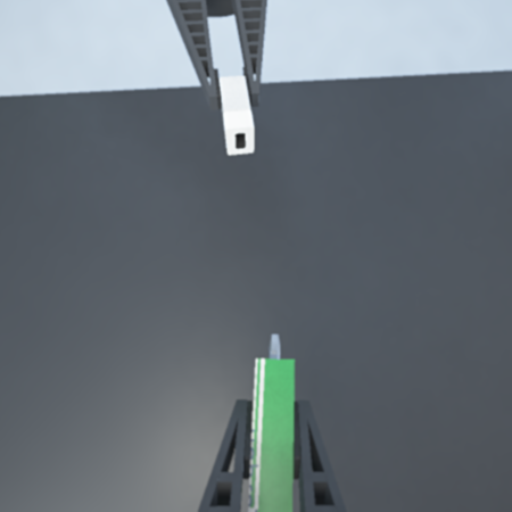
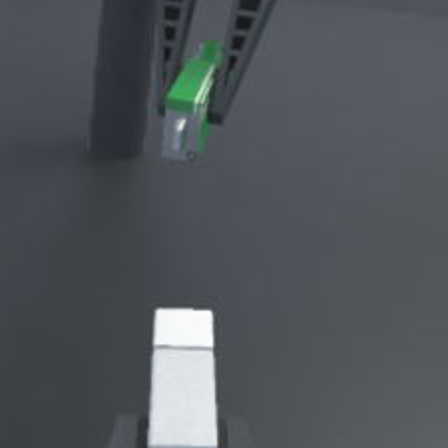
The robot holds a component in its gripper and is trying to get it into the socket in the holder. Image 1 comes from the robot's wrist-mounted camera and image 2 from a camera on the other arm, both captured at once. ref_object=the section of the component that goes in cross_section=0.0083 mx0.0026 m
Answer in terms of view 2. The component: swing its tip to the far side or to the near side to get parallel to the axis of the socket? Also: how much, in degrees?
Far side, 6.9°
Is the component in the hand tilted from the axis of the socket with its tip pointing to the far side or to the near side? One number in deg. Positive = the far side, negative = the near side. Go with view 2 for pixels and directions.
-6.9
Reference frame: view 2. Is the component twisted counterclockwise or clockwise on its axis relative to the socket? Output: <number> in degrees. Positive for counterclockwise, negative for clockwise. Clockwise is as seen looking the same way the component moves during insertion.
1.2
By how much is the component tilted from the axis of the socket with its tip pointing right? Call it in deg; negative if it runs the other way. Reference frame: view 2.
-10.8
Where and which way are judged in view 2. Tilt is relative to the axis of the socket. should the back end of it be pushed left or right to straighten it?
left
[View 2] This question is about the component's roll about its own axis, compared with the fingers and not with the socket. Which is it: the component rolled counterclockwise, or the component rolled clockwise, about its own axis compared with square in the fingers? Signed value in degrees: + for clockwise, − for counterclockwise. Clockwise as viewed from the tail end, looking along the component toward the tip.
0.0
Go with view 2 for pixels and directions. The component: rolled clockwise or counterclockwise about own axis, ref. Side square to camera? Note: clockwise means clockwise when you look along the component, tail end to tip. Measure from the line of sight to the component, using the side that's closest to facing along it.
Clockwise
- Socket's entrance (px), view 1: x=240, y=141
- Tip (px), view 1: x=274, y=335
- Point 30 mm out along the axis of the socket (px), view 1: x=252, y=219
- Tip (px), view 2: x=176, y=140
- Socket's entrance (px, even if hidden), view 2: x=181, y=345
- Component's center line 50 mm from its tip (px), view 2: x=208, y=73
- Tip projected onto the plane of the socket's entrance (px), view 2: x=172, y=349
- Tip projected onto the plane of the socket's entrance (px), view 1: x=244, y=142
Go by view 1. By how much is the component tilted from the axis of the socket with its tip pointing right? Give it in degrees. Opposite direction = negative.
11.5
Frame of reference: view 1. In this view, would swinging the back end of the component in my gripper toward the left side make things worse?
Yes
